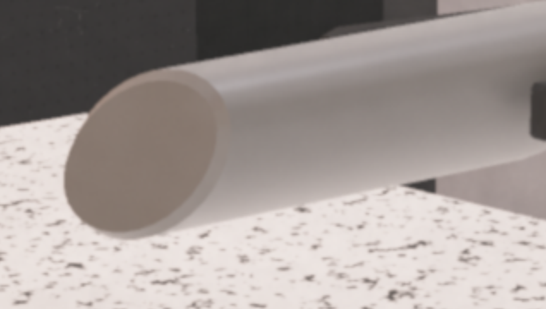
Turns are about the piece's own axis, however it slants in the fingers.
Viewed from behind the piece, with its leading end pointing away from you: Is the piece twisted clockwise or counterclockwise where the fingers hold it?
Clockwise
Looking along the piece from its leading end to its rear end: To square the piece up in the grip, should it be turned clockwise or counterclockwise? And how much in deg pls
23 deg clockwise
